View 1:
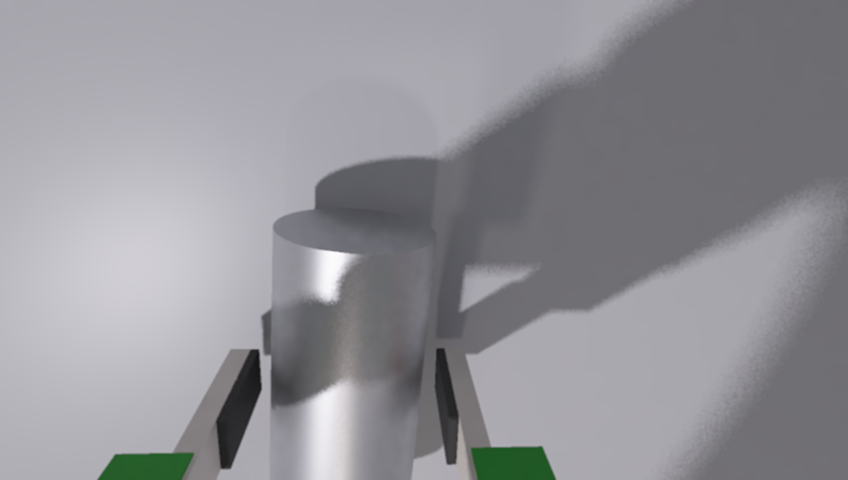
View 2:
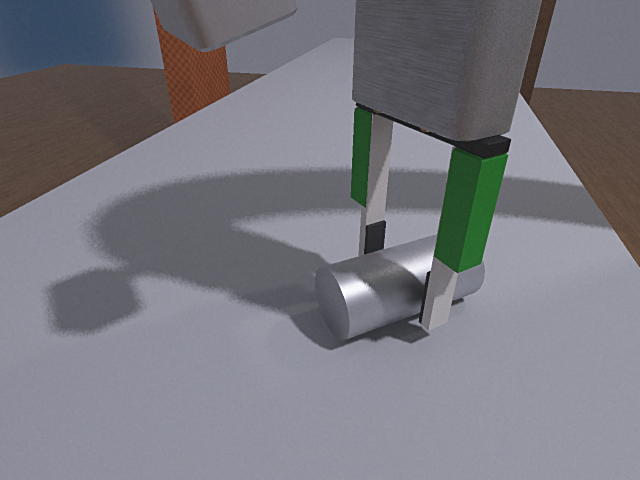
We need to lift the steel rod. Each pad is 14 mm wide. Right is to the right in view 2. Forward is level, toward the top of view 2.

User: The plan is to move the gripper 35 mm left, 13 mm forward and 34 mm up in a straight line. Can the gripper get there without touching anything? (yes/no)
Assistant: no
